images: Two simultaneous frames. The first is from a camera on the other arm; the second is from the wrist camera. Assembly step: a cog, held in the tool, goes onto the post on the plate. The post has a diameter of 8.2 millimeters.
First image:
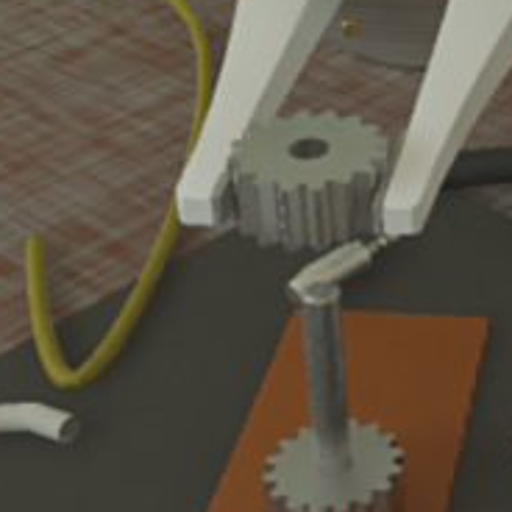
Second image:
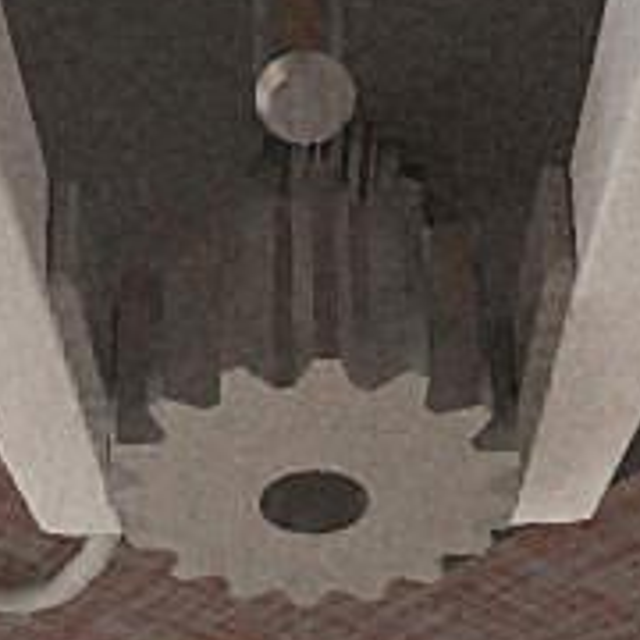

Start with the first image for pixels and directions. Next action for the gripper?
It's lined up and straight, so push it straight on.
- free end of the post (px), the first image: [320, 289]
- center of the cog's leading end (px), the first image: [313, 208]
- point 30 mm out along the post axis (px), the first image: [310, 172]
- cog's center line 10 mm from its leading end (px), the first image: [310, 167]
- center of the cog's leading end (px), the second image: [310, 334]
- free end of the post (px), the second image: [305, 109]
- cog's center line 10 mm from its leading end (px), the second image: [313, 448]
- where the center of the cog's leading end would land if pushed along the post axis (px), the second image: [306, 109]
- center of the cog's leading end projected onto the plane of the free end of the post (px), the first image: [320, 289]
